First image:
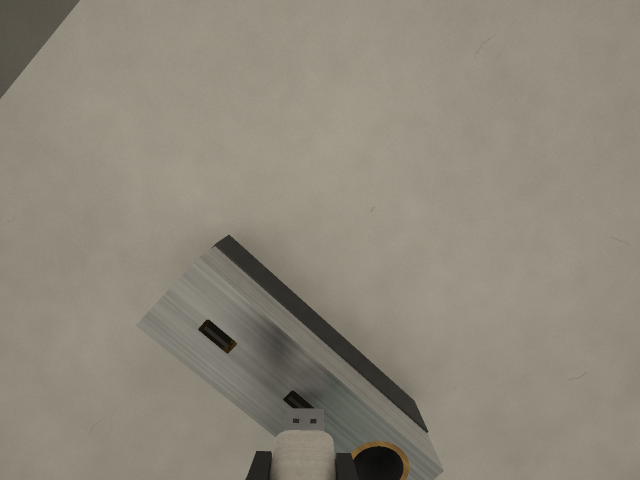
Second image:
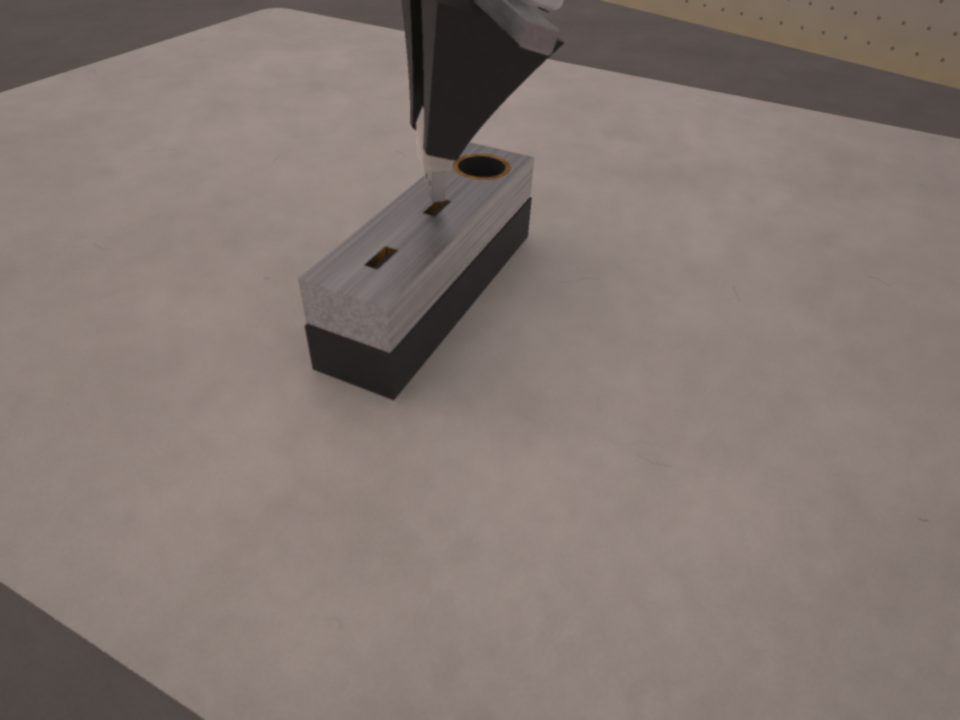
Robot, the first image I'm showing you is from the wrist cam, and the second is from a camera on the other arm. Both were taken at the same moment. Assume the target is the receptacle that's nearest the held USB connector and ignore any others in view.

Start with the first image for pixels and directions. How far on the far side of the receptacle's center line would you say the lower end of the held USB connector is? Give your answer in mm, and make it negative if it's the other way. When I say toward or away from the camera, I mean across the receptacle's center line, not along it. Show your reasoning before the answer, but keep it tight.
The first image: tip at (304, 414), receptacle at (301, 406)
The second image: tip at (434, 194), receptacle at (437, 207)
Let g be the gap along the axis, d the offset away from the first image's camera, and s the offset to the right in the first image
s ≈ 1.3 mm
In the first image it looks 2.3 mm out along the axis: 0.62 g + 0.79 d - 0.01 s = 2.3
In the second image it looks 4.4 mm out along the axis: 0.88 g + 0.1 d + 0.47 s = 4.4
Solving: g = 4.4 mm, d = -0.5 mm
Final answer: -0.5
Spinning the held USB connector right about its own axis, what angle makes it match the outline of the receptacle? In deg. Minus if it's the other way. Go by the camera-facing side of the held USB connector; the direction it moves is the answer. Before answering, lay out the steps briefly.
Across its tip, its midline runs from (286, 413) to (323, 414)
Matched to the receptacle, that would run from (291, 402) to (318, 425)
So it's rolled about 42° left
Final answer: +42
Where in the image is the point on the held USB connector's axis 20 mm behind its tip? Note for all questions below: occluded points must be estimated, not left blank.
(303, 469)
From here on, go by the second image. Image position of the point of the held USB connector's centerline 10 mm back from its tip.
(434, 166)
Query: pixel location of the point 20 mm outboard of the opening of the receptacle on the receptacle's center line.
(436, 152)
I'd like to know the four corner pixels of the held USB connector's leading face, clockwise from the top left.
(424, 186), (437, 185), (445, 201), (432, 202)
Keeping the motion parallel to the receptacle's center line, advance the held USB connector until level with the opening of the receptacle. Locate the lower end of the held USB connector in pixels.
(434, 205)
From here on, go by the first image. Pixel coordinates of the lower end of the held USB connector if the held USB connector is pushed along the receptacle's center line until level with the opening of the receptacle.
(305, 404)
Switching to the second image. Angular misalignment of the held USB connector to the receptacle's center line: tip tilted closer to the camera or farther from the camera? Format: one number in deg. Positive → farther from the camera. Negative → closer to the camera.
0
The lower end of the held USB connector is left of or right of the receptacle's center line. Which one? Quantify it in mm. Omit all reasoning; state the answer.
left, 0.8 mm
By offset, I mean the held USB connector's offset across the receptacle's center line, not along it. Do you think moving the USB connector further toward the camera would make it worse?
No
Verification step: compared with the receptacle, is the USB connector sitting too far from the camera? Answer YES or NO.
YES
